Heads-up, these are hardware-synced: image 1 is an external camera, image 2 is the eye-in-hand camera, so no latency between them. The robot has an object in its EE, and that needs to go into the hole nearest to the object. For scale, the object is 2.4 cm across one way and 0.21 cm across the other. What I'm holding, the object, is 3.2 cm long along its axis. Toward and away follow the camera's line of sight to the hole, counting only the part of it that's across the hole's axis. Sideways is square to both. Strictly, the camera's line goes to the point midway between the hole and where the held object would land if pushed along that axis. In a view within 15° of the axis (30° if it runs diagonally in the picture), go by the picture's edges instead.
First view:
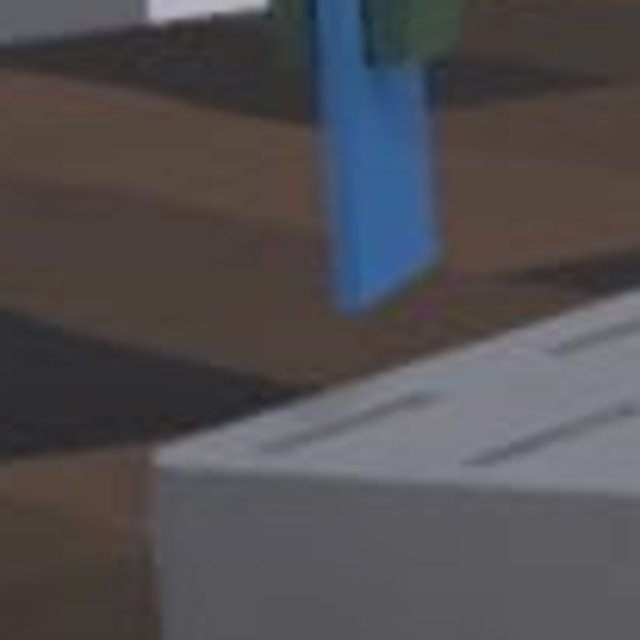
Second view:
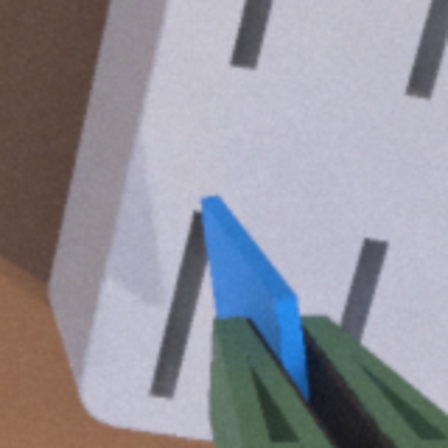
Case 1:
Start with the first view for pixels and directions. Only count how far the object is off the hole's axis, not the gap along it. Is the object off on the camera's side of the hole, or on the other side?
the other side
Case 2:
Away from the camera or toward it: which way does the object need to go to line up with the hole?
toward
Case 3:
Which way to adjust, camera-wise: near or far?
Near.
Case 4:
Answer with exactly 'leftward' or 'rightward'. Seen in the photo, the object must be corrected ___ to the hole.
leftward
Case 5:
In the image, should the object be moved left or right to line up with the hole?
Left
